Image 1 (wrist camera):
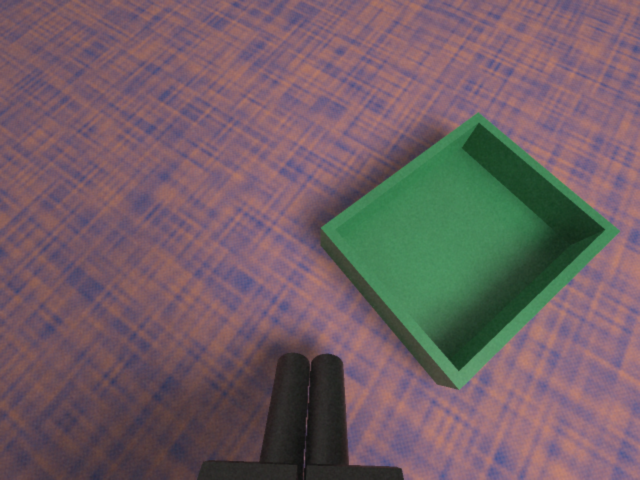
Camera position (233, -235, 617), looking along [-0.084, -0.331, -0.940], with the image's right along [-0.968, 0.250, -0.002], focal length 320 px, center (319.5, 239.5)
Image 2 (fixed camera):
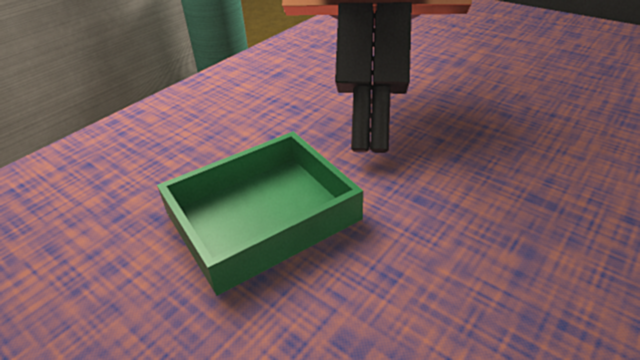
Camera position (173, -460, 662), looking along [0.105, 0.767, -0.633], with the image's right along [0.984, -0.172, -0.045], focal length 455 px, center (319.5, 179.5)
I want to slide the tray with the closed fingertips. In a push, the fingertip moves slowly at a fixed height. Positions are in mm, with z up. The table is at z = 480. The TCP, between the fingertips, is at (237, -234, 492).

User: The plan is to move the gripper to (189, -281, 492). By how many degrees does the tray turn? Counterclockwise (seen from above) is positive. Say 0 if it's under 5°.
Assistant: -21

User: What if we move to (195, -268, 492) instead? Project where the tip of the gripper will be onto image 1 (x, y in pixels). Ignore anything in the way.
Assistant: (390, 249)
